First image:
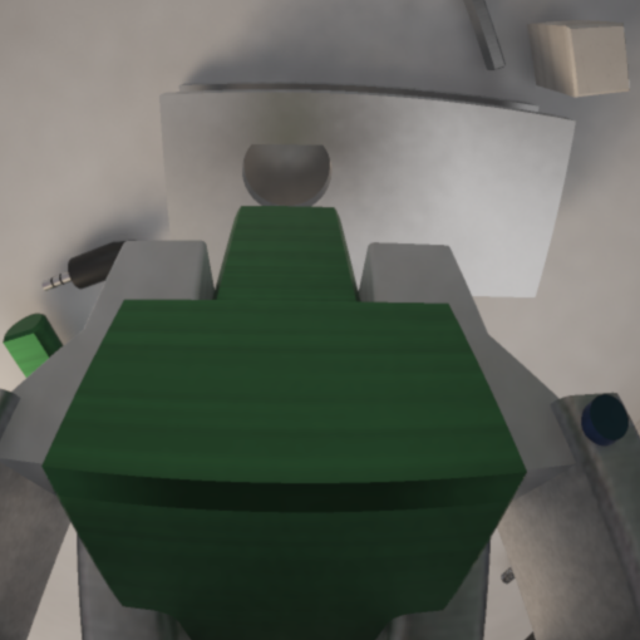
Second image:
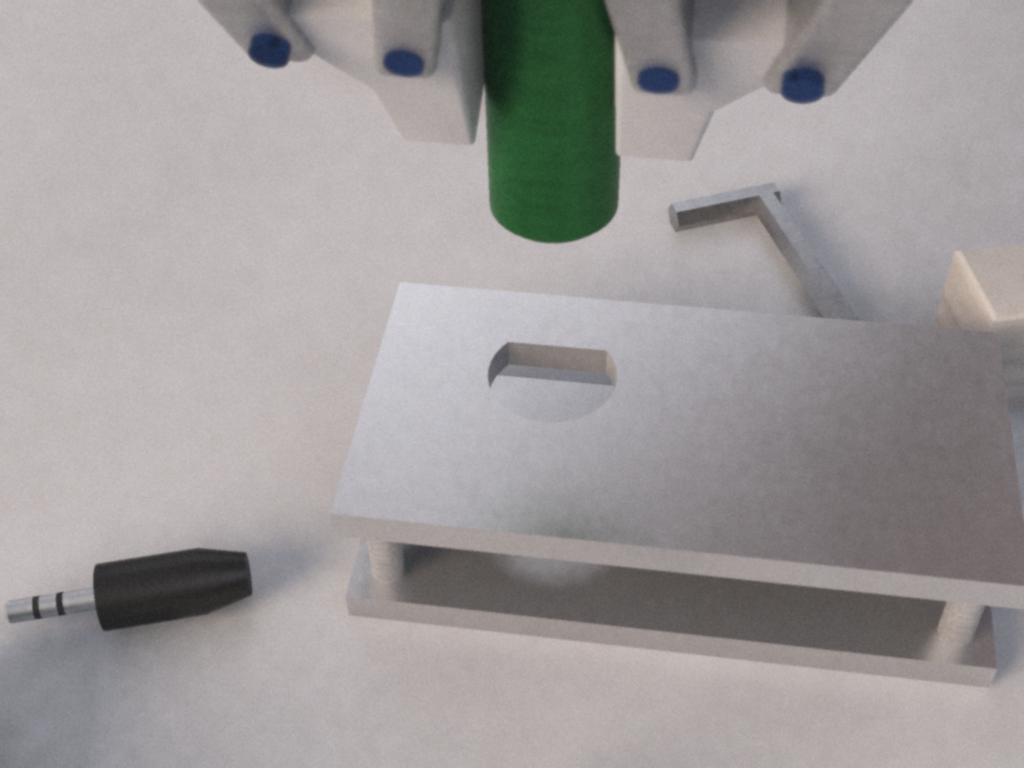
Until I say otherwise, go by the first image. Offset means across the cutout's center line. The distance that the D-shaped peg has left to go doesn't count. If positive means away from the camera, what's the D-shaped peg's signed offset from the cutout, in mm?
+0.8 mm
